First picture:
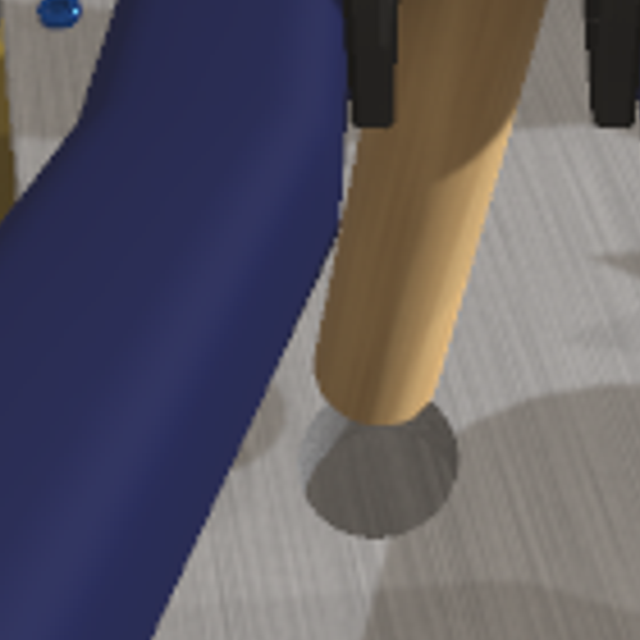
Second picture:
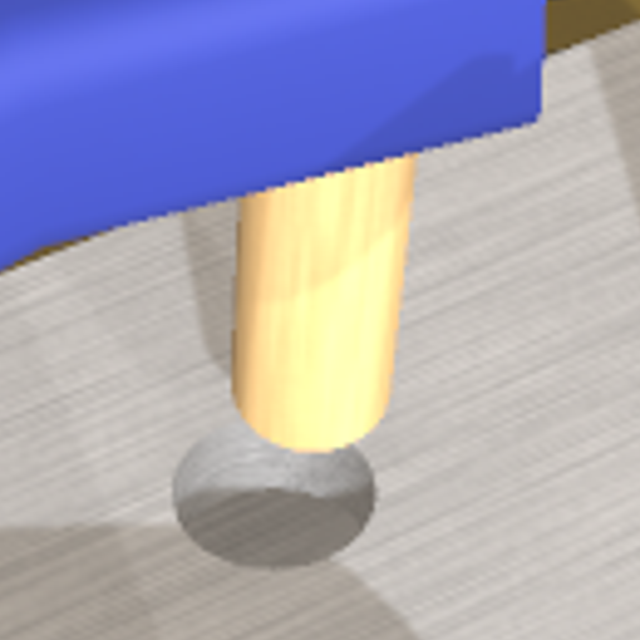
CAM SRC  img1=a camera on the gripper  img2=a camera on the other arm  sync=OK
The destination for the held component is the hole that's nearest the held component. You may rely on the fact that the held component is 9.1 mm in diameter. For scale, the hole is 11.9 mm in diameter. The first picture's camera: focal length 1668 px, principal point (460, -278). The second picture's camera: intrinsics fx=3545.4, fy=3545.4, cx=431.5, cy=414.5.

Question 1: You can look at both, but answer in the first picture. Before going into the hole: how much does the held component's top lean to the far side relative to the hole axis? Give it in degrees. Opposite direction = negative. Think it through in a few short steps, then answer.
If it were straight, the held component would be seen about 32° from end-on
It's seen about 32° from end-on
Its top leans 32 - 32 = 0°
Answer: 0

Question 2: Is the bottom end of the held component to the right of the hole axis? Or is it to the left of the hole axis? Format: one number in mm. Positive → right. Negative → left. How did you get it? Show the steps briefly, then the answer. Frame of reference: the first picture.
Tip at (376, 366), hole at (378, 458)
Gap along the axis ≈ 8.6 mm
Pushed straight in, it lands at (379, 431)
Its miss has a component of 2.9 px right
Scale that way ≈ 13.48 px/mm
Offset = 2.9 / 13.48 = 0.2 mm
Answer: 0.2

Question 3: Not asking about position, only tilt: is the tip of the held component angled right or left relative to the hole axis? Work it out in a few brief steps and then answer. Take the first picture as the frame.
Tip at (376, 366)
30 mm back along its center line: (443, 94)
If it were straight, that would be at (361, 89)
The difference has a component of 81.3 px right
At about 16.41 px/mm, that's 81.3 / 16.41 = 5.0 mm
Its top leans asin(5.0 / 30) = 10° that way, so its tip points left
Answer: Left

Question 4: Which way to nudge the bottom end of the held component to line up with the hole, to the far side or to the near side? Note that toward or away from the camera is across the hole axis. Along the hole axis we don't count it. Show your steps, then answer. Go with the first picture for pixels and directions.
The first picture: tip at (376, 366), hole at (378, 458)
The second picture: tip at (310, 383), hole at (273, 491)
Let g be the gap along the axis, d the offset away from the first picture's camera, and s the offset to the right in the first picture
s ≈ 0.2 mm
In the first picture it looks 6.1 mm out along the axis: 0.49 g + 0.87 d = 6.1
In the second picture it looks 2.1 mm across the axis (right is positive): 0.94 d + 0.33 s = 2.1
Solving: g = 8.6 mm, d = 2.2 mm
Answer: Near side
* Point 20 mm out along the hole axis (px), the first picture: (369, 300)
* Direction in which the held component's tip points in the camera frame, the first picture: [-0.17, 0.78, 0.60]
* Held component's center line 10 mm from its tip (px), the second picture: (318, 280)
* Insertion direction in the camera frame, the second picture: [-0.03, 0.68, 0.74]
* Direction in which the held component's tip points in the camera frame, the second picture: [-0.07, 0.55, 0.83]
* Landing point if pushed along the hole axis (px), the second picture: (310, 484)

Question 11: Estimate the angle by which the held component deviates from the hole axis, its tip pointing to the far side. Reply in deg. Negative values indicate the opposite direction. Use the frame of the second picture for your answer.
9

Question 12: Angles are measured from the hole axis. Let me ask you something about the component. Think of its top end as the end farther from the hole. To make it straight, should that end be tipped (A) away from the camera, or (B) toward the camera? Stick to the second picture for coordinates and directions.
A

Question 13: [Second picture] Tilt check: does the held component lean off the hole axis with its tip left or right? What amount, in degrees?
2° left

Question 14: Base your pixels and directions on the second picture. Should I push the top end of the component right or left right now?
Left
